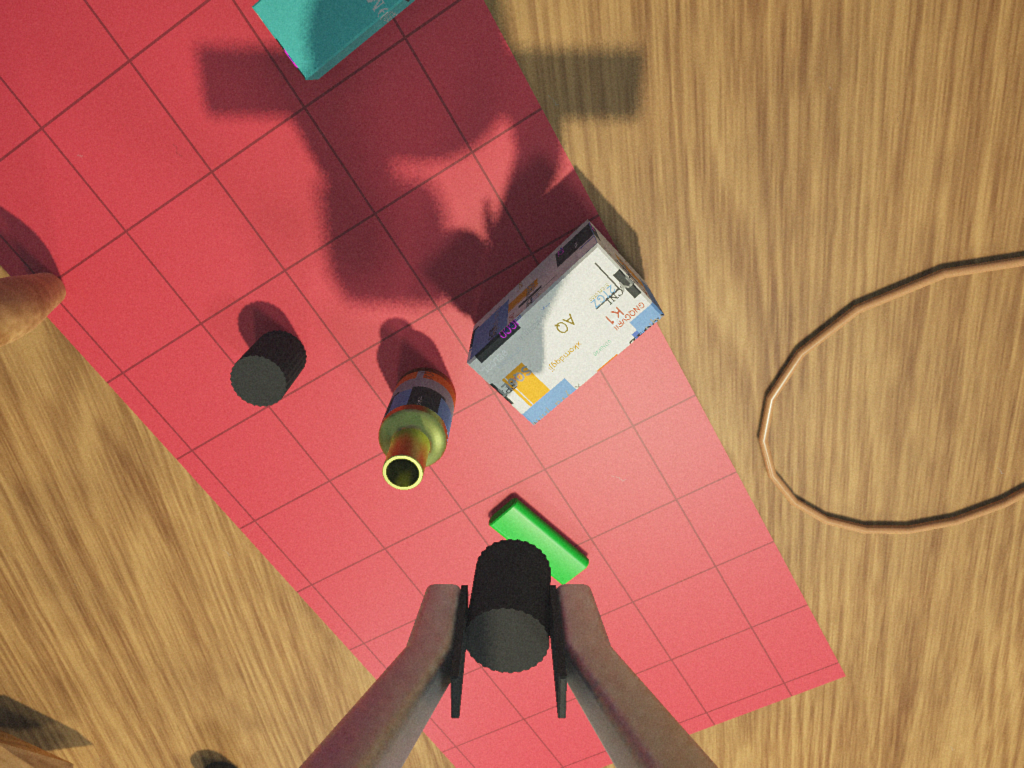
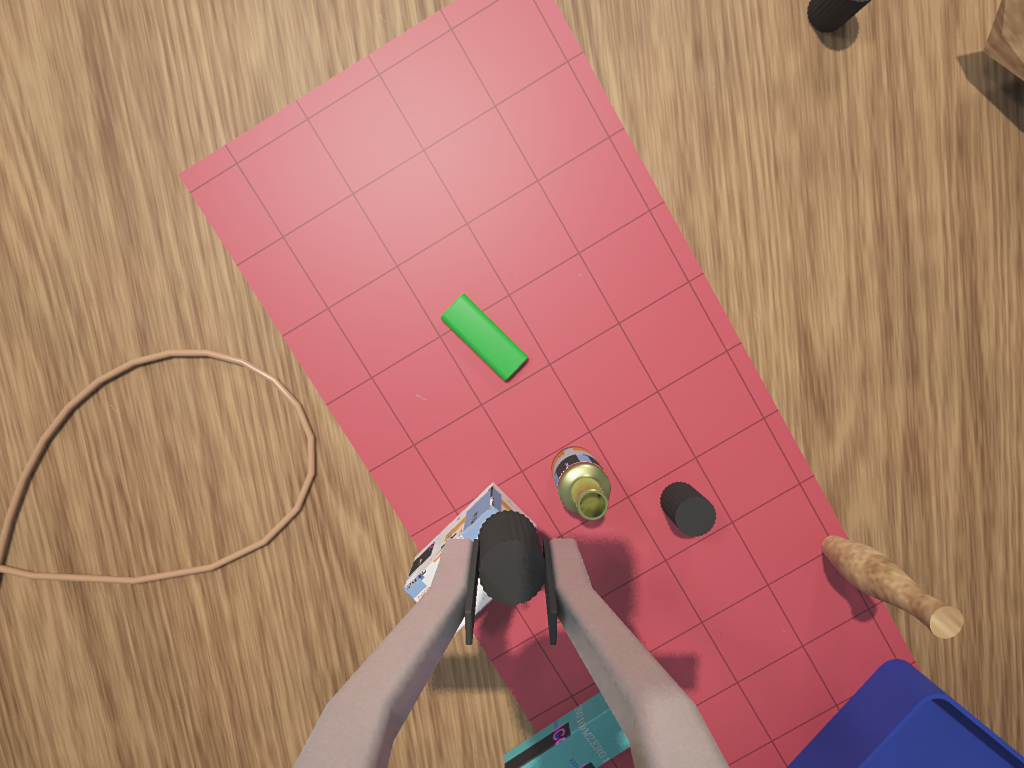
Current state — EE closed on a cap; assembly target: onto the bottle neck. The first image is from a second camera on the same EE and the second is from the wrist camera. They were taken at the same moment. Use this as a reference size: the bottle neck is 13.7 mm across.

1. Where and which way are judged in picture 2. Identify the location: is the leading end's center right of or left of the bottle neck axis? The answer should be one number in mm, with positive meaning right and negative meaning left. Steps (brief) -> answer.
Leading end at (507, 538), bottle neck at (592, 505)
Gap along the axis ≈ 44.4 mm
Pushed straight on, it lands at (506, 498)
Its miss has a component of 81.8 px left
Scale that way ≈ 2.32 px/mm
Offset = 81.8 / 2.32 = 35.3 mm
=> -35.3
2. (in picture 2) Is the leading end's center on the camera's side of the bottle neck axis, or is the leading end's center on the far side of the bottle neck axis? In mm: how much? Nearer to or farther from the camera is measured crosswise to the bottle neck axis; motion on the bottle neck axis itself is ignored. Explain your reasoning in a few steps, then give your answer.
Picture 2: leading end at (507, 538), bottle neck at (592, 505)
Picture 1: leading end at (513, 569), bottle neck at (402, 472)
Let g be the gap along the axis, d the offset away from picture 2's camera, and s the offset to the right in picture 2
s ≈ -35.2 mm
In picture 2 it looks -2.7 mm out along the axis: 0.35 g + 0.92 d + 0.19 s = -2.7
In picture 1 it looks 17.3 mm out along the axis: 0.55 g - 0.7 d + 0.46 s = 17.3
Solving: g = 44.7 mm, d = -12.7 mm
=> 12.7 mm to the camera's side
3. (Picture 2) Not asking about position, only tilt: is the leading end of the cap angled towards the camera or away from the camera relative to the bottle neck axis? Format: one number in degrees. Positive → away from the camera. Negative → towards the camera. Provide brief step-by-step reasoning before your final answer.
If it were straight, the cap would be seen about 22° from end-on
It's seen about 22° from end-on
Its tail end leans 22 - 22 = 0°
=> 0
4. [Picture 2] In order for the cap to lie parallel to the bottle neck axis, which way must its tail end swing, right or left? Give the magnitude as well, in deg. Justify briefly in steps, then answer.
Leading end at (507, 538)
20 mm back along its center line: (511, 563)
If it were straight, that would be at (508, 563)
The difference has a component of 2.9 px right
At about 3.19 px/mm, that's 2.9 / 3.19 = 0.9 mm
Its tail end leans asin(0.9 / 20) = 3° that way, so its leading end points left
=> 3° left
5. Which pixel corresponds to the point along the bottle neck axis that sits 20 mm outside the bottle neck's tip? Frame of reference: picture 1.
(392, 507)
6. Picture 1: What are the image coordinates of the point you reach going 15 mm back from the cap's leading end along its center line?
(509, 607)
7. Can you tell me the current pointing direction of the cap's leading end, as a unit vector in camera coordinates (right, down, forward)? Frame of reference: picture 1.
[0.07, -0.41, 0.91]
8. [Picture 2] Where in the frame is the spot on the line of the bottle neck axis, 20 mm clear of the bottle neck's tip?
(601, 521)
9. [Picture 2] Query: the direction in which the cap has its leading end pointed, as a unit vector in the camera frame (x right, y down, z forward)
[-0.07, -0.11, 0.99]
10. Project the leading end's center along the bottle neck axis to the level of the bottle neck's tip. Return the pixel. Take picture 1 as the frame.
(515, 482)
